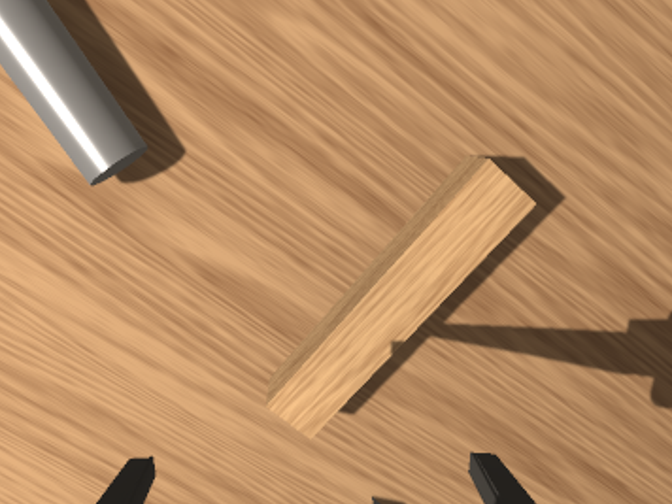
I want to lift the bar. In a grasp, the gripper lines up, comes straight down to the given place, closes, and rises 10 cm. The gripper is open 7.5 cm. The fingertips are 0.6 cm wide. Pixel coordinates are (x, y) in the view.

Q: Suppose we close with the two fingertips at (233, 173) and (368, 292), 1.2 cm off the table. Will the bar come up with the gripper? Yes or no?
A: No
